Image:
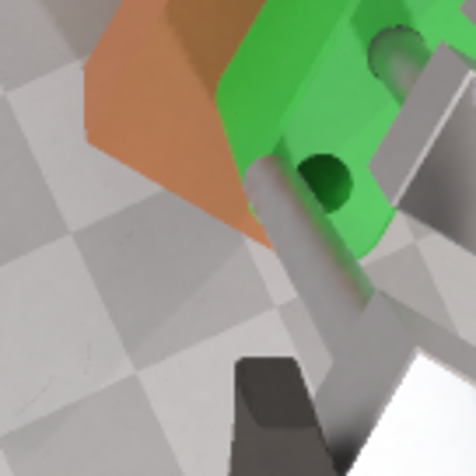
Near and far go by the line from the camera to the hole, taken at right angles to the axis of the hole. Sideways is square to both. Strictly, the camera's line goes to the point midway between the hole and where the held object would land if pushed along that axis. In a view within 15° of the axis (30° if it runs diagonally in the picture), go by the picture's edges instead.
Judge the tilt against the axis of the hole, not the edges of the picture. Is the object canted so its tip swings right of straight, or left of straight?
Left

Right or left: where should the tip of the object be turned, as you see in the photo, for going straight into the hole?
right

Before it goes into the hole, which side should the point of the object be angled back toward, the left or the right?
It should be angled back toward the right.

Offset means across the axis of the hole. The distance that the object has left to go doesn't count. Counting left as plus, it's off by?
8 mm

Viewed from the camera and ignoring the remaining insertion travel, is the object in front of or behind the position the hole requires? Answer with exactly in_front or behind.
in_front
